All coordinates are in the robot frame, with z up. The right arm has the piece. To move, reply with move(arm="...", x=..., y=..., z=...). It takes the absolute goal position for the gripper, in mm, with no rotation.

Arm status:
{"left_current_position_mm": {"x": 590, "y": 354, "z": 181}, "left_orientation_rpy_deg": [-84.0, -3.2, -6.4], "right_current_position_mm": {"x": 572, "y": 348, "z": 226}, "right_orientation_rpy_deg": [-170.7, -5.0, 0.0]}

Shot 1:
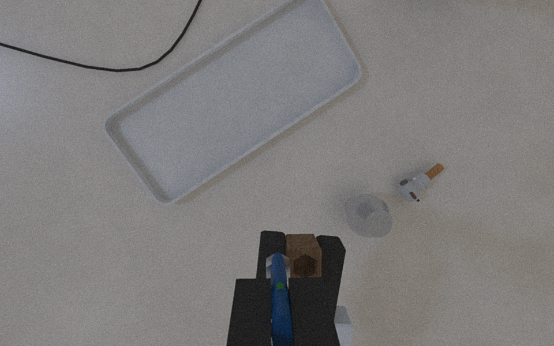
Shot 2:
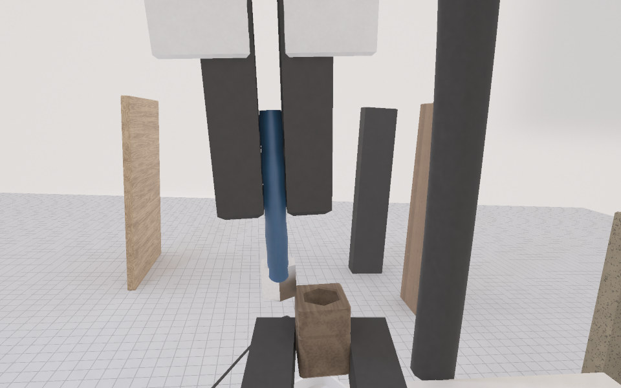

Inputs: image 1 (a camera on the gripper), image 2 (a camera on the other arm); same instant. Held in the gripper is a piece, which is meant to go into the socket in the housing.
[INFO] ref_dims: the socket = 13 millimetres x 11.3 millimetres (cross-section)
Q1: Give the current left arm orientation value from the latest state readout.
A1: [-84.0, -3.2, -6.4]
